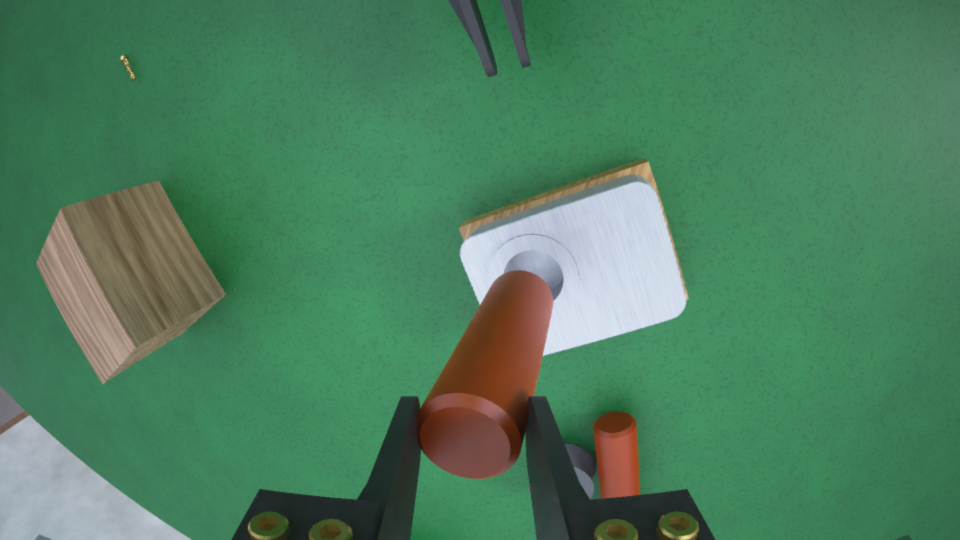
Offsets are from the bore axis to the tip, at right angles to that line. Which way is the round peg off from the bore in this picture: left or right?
left

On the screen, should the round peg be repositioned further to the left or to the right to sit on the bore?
It should be repositioned further to the right.

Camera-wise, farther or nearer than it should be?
Nearer

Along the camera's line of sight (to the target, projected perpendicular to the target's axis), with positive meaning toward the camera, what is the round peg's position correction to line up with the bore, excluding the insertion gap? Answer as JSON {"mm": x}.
{"mm": -2}
